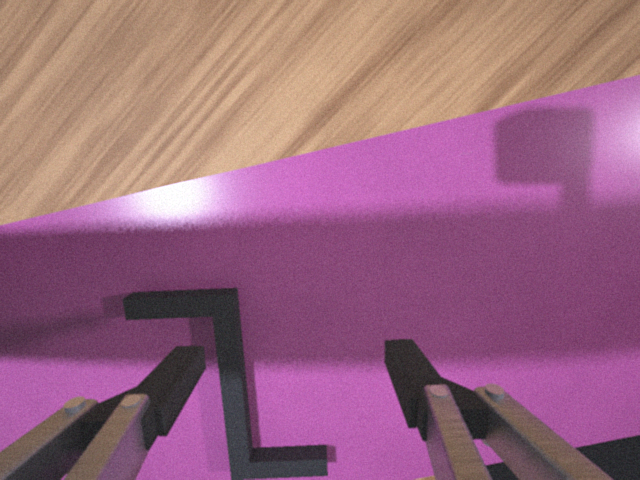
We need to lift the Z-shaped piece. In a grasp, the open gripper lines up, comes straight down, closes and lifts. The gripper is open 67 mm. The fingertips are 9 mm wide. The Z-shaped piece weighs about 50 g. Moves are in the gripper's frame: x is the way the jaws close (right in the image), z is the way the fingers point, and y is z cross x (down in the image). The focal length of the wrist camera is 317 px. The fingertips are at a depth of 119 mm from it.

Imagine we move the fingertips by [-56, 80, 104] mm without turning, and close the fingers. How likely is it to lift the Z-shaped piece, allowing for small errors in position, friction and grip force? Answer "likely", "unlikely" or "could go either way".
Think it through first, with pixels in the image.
Open fingertips: [188, 377] and [278, 375]
Their height above the table: 3 mm
Way in: clear.
The fingers overlap it by 10 mm from their tips.
Width at the pads: 14 mm
Once gripped, the pads press on it head-on.
Weight: about 50 g
Center of mass: [234, 387], 7 mm horizontally from the middle of where it's gripped
The pads can hold that.
Answer: likely
